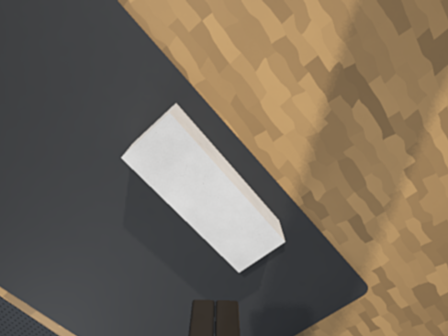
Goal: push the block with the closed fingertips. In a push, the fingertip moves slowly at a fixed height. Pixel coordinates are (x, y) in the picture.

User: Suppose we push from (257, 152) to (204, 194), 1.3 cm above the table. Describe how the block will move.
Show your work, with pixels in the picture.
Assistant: In the picture, it goes mostly left.
The center of mass is at (209, 192).
The push's line passes through the center of mass.
Pushing left, through the center of mass, slides it with almost no turn.
Answer: It slides along with almost no turn.
